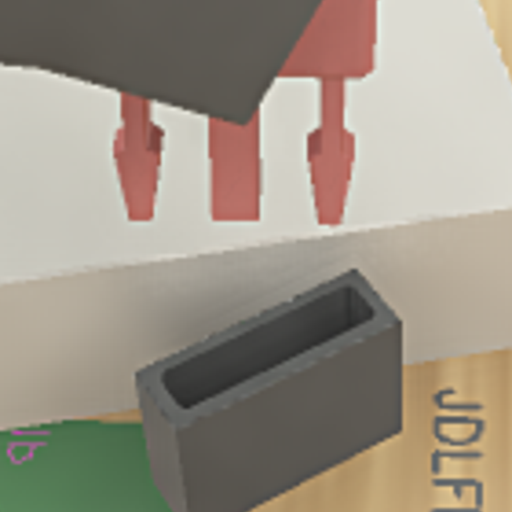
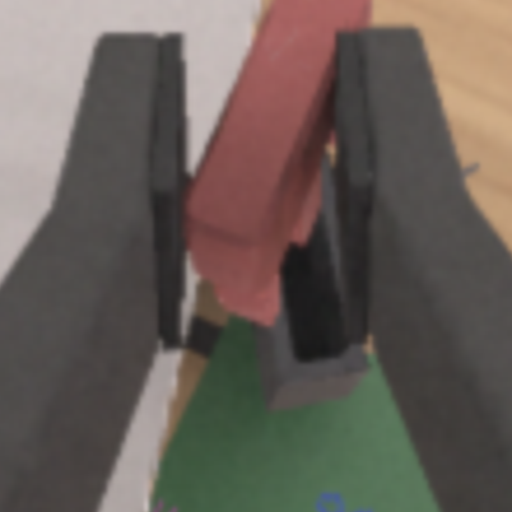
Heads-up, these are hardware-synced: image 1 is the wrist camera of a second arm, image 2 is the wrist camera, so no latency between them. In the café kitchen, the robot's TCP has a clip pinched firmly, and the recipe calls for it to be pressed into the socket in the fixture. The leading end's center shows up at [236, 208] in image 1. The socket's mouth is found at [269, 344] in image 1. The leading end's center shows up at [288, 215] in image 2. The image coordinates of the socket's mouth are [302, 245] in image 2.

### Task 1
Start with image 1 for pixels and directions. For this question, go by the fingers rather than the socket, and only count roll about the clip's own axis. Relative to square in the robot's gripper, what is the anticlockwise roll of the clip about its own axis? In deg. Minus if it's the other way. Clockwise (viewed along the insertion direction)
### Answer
-23
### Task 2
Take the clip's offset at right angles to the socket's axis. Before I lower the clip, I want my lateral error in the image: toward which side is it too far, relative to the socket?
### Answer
The left.
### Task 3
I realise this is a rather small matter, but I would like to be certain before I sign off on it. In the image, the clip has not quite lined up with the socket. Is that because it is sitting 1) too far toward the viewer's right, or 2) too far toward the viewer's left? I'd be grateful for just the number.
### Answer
2
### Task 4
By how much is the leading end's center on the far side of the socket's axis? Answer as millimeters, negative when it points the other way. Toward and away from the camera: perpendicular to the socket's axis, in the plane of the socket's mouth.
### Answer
3.4
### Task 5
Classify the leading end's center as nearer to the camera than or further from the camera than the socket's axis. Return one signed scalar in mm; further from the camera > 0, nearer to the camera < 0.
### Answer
3.4
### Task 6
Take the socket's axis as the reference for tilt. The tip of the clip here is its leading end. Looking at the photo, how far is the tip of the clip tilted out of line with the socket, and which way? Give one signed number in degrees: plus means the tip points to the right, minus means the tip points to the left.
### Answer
-3°
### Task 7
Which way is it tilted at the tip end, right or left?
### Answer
left
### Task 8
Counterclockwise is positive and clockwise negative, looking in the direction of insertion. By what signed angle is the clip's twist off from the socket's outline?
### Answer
-32°
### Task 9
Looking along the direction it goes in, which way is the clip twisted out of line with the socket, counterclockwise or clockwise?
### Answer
It's twisted 32° clockwise out of line.
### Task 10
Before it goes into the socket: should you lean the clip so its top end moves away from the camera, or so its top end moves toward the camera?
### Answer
toward
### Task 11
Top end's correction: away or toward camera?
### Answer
toward
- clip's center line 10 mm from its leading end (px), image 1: [235, 145]
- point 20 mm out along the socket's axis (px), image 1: [261, 245]
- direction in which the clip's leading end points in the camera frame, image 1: [-0.05, 0.78, 0.63]
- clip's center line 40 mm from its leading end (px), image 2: [279, 87]
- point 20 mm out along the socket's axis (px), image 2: [316, 210]
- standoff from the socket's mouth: 24.0 mm
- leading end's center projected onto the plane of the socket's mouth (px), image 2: [273, 258]
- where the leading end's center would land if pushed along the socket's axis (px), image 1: [248, 328]
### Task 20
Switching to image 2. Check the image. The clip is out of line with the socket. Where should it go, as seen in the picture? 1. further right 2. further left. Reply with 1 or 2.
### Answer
1
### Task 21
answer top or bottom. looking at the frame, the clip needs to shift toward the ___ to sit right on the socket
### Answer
top
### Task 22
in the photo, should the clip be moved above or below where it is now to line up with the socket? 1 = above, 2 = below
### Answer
1
